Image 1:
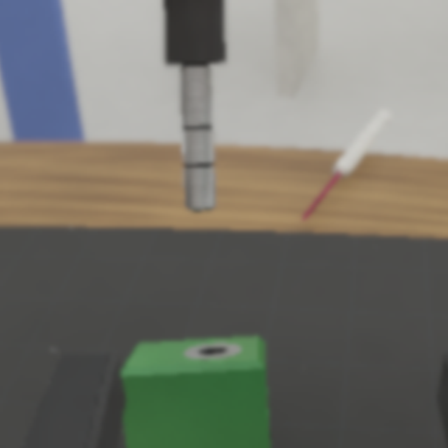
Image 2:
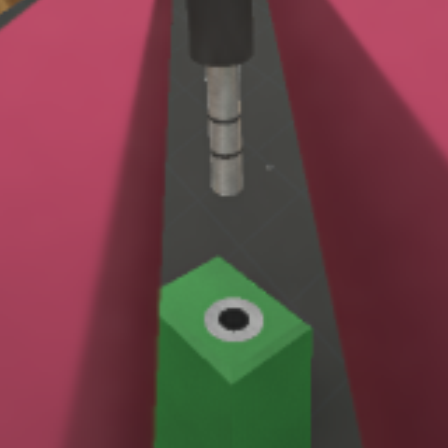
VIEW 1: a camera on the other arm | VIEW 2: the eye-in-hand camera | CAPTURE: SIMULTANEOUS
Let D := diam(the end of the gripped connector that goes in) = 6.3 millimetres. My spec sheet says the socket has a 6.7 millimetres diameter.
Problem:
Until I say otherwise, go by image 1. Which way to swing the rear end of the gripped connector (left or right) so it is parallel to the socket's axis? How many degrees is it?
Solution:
Left, 1°
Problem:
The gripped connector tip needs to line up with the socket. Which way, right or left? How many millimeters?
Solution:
0 mm
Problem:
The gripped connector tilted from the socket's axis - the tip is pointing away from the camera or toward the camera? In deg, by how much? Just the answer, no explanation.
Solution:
Away, 4°
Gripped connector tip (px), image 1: (200, 210)
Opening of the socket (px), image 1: (212, 351)
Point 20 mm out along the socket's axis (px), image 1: (205, 257)
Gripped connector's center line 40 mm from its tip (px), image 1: (194, 14)
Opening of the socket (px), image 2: (233, 319)
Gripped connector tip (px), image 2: (227, 189)
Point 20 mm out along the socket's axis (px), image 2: (233, 232)
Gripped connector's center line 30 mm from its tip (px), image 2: (221, 52)
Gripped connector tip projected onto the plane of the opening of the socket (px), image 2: (229, 320)
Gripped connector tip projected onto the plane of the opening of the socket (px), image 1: (211, 352)
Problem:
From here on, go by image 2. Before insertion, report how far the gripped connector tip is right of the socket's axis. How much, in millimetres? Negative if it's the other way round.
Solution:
-1
